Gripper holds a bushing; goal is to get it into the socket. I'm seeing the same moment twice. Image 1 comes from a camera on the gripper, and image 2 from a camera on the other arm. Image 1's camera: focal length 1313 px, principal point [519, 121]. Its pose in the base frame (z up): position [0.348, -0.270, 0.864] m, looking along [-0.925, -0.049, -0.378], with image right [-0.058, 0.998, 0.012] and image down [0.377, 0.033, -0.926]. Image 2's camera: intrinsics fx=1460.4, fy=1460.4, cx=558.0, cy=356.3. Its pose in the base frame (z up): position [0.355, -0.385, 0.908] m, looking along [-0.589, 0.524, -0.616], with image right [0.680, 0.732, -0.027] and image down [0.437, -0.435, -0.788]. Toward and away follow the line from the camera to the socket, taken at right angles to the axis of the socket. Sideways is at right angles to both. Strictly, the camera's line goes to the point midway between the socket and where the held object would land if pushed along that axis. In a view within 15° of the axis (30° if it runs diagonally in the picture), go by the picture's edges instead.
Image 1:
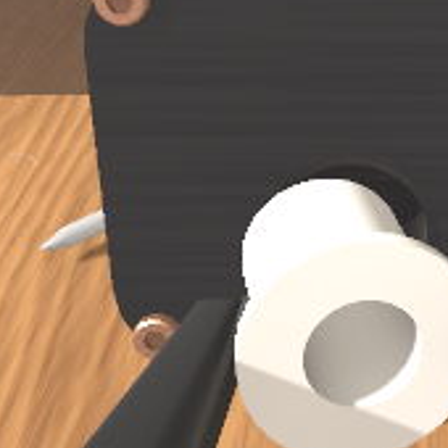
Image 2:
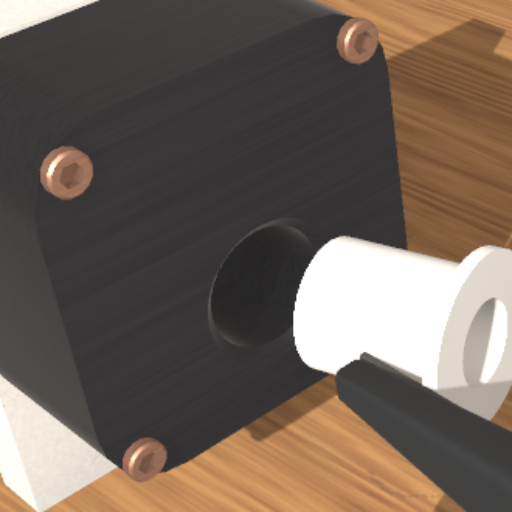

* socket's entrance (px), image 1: [352, 237]
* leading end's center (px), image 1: [322, 252]
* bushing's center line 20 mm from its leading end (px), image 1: [356, 336]
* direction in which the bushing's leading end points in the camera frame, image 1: [-0.30, -0.34, 0.89]
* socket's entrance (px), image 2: [273, 291]
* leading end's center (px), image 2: [333, 303]
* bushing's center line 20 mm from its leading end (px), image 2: [461, 336]
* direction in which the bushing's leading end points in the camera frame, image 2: [-0.90, -0.23, 0.37]
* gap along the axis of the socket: 16.7 mm
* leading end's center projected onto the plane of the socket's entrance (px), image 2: [257, 258]
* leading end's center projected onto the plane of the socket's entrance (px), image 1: [338, 191]
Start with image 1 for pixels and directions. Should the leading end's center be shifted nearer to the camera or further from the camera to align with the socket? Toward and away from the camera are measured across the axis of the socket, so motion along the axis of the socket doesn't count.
further
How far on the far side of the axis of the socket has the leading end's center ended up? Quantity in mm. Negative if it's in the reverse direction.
-6.0
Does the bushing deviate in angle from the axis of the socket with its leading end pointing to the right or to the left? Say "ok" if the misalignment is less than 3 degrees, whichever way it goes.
left
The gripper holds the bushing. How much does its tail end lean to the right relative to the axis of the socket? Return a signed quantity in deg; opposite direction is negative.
16
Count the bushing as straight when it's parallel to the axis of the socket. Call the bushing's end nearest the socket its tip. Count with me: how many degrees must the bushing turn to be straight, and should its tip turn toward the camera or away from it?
5 degrees, toward the camera.
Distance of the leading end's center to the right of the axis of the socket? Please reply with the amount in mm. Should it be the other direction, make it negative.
-3.1
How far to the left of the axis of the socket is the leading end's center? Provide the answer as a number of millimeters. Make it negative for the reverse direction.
3.1
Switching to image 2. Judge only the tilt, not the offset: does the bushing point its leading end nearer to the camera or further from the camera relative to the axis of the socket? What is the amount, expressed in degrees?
nearer, 10 degrees
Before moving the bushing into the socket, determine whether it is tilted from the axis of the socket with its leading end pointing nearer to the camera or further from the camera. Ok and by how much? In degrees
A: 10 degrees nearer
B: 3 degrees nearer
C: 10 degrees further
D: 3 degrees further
A
